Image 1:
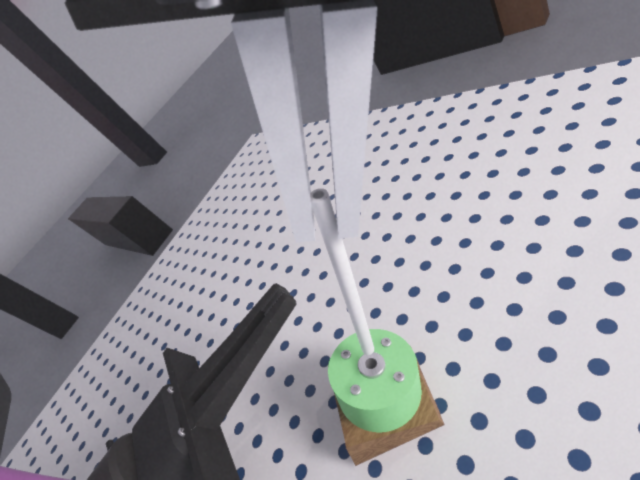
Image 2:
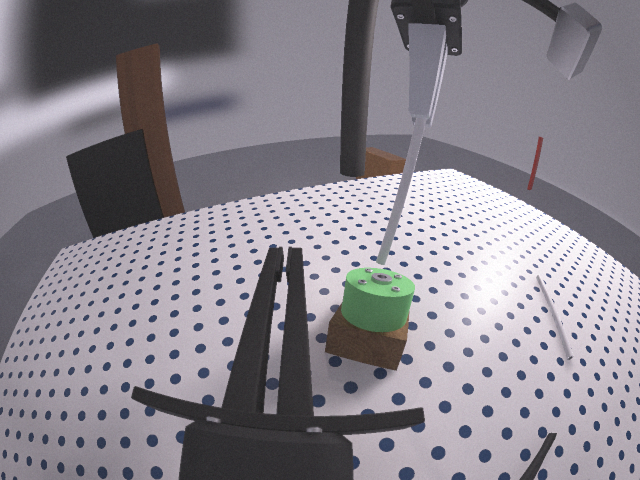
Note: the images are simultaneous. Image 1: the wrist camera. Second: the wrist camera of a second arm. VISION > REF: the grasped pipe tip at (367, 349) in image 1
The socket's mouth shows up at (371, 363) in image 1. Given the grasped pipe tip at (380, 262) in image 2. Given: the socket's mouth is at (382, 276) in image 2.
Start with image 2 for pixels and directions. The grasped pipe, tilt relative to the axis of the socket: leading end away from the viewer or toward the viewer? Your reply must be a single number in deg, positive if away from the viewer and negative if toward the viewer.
+1
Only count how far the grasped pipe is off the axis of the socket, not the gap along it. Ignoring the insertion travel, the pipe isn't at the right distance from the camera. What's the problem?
It's too far from the camera.
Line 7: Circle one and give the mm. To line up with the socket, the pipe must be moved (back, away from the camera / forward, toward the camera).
Forward, toward the camera, 1 mm
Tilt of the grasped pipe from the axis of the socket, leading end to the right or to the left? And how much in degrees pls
Left, 8°
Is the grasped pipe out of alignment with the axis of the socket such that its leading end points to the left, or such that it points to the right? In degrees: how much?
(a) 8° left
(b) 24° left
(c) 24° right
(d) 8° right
a
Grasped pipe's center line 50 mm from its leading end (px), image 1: (351, 297)
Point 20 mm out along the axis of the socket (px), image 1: (364, 341)
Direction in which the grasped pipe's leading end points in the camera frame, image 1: [0.23, 0.63, 0.74]
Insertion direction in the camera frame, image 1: [0.24, 0.73, 0.63]
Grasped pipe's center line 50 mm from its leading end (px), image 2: (403, 188)
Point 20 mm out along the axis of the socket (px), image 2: (387, 247)
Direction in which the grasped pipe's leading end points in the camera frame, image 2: [-0.23, 0.92, 0.31]
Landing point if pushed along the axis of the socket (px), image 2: (378, 275)
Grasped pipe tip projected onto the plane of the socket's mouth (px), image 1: (370, 358)
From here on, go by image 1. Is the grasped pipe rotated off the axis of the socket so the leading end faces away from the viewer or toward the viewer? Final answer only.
Away
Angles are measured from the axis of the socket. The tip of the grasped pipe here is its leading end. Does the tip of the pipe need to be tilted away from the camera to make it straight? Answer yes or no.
no
